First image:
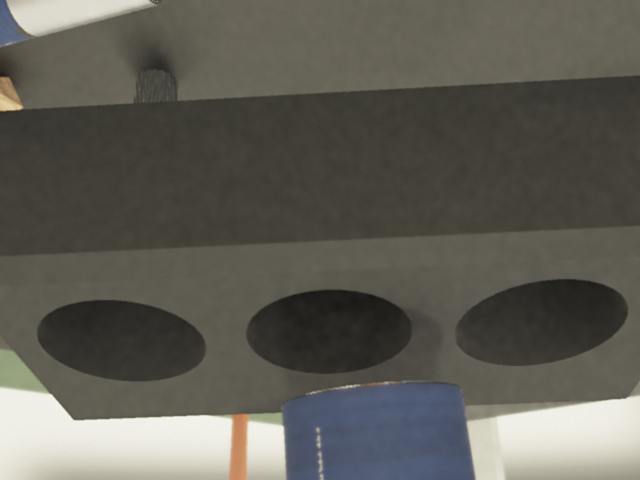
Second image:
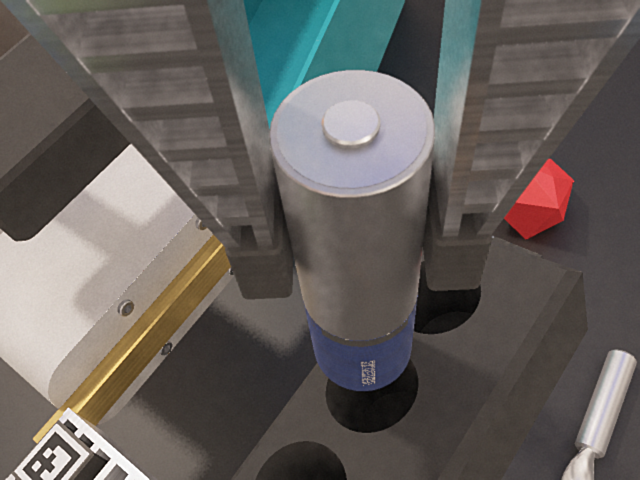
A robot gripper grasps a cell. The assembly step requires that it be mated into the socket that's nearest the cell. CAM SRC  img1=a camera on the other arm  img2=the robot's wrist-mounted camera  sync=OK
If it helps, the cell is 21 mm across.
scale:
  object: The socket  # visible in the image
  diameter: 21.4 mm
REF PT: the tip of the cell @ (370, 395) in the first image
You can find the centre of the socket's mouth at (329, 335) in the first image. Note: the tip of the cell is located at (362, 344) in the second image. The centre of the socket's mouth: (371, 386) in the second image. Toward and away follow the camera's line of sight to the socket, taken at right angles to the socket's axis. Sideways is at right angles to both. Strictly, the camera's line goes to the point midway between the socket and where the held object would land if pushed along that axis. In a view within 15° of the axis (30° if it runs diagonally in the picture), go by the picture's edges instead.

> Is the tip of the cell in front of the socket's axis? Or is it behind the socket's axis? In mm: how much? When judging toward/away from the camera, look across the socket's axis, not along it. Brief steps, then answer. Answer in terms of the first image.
The first image: tip at (370, 395), socket at (329, 335)
The second image: tip at (362, 344), socket at (371, 386)
Let g be the gap along the axis, d the offset away from the first image's camera, and s the offset to the right in the first image
s ≈ 4.7 mm
In the first image it looks 7.1 mm out along the axis: 0.87 g + 0.5 d - 0.02 s = 7.1
In the second image it looks 8.4 mm out along the axis: 0.52 g - 0.77 d + 0.37 s = 8.4
Solving: g = 9.5 mm, d = -2.2 mm
=> in front, 2.2 mm
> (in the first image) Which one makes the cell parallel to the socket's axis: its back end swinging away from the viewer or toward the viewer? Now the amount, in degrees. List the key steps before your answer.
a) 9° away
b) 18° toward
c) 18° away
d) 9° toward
If it were straight, the cell would be seen about 65° from end-on
It's seen about 83° from end-on
Its back end leans 83 - 65 = 18° away from the viewer, so its tip points toward the viewer
=> b
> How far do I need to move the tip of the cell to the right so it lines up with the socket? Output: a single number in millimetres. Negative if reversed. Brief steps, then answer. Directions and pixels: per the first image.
Tip at (370, 395), socket at (329, 335)
Gap along the axis ≈ 9.6 mm
Pushed straight in, it lands at (365, 325)
Its miss has a component of 36.8 px to the right
Scale that way ≈ 7.85 px/mm
Offset = 36.8 / 7.85 = 4.7 mm
=> -4.7
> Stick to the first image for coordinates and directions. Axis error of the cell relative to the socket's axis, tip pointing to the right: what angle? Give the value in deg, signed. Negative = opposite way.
-3
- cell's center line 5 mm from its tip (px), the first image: (375, 440)
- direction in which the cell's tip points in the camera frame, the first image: [-0.08, -0.93, 0.36]
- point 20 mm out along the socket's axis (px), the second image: (342, 341)
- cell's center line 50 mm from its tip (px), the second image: (355, 215)
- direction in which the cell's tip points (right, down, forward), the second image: [0.08, 0.53, 0.85]
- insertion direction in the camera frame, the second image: [0.34, 0.61, 0.72]
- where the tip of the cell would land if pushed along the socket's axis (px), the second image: (374, 365)
